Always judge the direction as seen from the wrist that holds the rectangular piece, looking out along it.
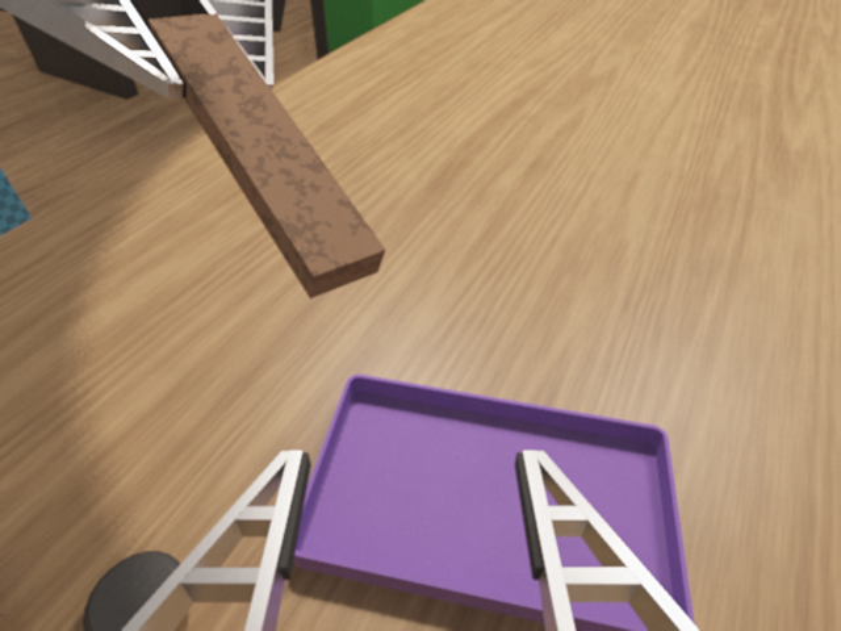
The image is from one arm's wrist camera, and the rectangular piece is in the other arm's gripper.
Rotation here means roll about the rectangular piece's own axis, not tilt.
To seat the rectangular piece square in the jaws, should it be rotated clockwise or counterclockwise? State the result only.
Counterclockwise
